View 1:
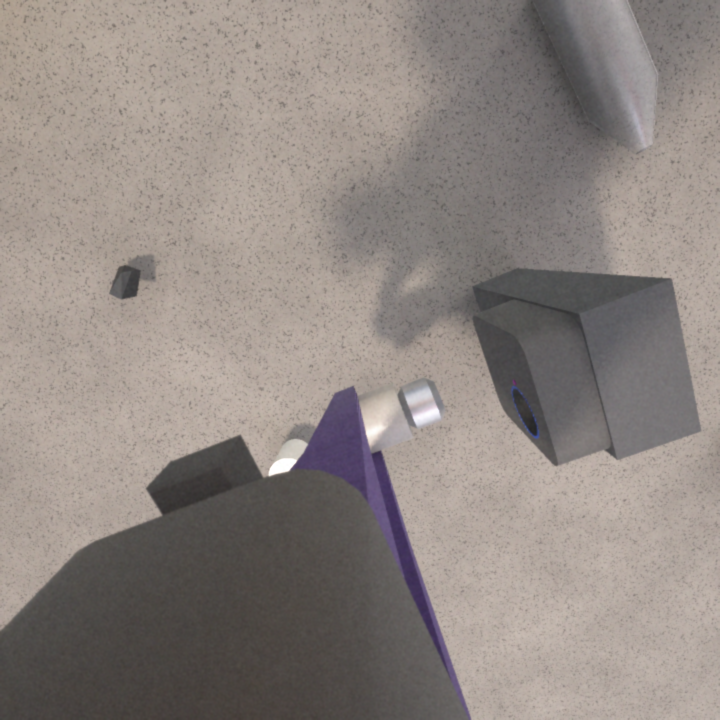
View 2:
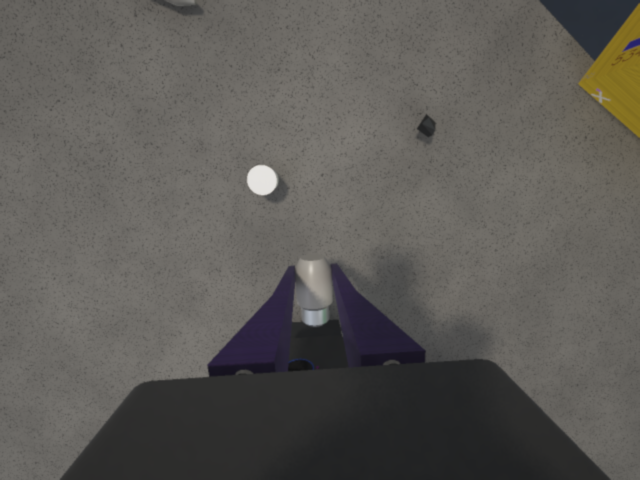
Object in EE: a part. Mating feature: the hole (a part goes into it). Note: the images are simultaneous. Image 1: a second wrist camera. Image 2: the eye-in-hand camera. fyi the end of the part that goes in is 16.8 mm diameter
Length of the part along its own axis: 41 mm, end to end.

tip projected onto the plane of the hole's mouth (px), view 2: (317, 356)
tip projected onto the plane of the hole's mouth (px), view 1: (503, 372)
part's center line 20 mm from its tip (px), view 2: (314, 291)
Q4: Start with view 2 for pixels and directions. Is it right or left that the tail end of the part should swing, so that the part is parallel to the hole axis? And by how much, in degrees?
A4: 0°
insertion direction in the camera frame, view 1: [0.93, -0.36, -0.09]
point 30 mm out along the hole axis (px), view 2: (295, 323)
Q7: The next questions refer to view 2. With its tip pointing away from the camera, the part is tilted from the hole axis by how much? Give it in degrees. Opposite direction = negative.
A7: 0
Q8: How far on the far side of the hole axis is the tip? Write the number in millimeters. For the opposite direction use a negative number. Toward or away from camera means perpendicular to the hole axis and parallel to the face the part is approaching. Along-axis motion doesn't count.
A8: 10
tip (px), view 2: (315, 321)
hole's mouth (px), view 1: (524, 411)
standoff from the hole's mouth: 24 mm
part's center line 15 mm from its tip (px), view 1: (400, 410)
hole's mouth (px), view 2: (298, 369)
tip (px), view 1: (439, 396)
